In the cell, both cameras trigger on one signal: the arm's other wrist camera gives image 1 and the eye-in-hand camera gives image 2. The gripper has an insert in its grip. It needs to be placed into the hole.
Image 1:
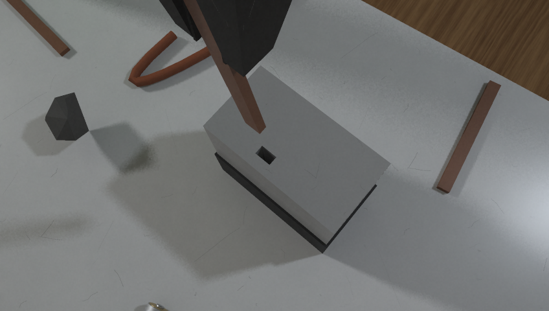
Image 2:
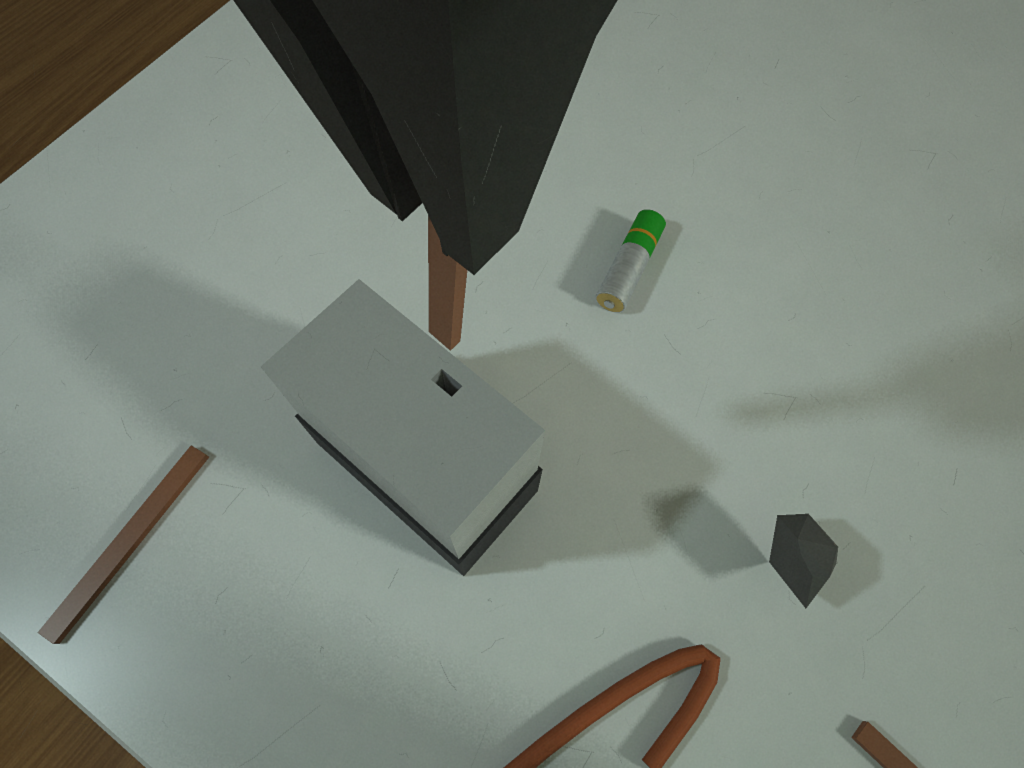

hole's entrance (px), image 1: (265, 155)
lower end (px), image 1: (255, 125)
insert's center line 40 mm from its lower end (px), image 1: (233, 74)
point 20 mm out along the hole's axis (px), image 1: (263, 140)
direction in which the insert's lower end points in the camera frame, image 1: [0.13, 0.32, 0.94]
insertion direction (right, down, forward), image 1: [0.04, 0.30, 0.95]
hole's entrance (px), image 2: (446, 382)
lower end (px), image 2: (444, 336)
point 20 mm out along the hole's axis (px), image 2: (441, 354)
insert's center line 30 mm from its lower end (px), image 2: (447, 276)
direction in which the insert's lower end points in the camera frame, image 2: [-0.13, 0.35, 0.93]
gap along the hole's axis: 34.2 mm
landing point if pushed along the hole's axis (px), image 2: (453, 387)
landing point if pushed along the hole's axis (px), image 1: (261, 151)
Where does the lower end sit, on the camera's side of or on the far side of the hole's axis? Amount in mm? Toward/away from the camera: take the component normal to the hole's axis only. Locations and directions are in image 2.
camera's side, 2.0 mm
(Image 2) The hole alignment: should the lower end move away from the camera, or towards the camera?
away
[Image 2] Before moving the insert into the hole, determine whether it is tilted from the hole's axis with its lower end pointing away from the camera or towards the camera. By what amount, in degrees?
away, 2°
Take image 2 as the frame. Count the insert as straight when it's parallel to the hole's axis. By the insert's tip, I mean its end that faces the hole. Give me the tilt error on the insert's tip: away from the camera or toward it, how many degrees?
Away from the camera, 2°
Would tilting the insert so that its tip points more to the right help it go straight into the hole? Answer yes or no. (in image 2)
yes
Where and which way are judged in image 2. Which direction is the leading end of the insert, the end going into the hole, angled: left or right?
left
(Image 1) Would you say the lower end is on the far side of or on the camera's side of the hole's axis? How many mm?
far side, 2.0 mm
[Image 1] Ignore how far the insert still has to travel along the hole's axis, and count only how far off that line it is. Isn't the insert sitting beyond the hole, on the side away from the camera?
Yes
